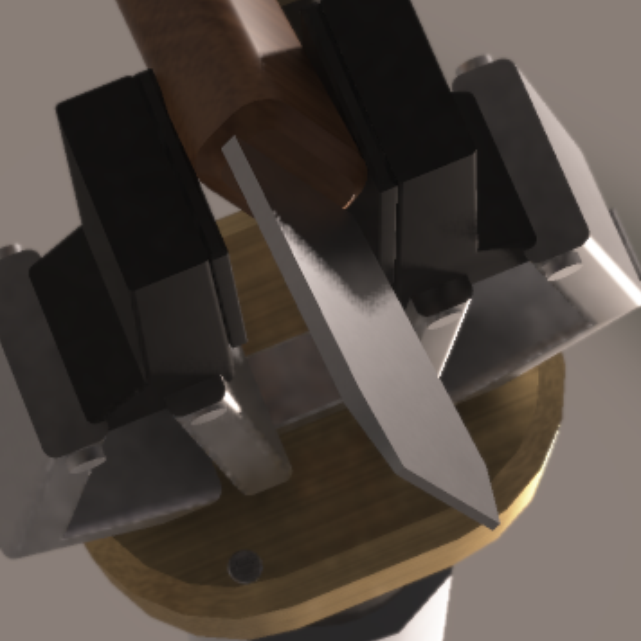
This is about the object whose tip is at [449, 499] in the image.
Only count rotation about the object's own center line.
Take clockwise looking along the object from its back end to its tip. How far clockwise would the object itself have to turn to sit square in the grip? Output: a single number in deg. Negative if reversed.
-30

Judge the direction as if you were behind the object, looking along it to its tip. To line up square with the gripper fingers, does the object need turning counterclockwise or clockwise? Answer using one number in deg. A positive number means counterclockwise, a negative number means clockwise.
30

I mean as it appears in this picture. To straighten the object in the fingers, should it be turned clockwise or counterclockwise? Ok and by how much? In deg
clockwise, 30 degrees
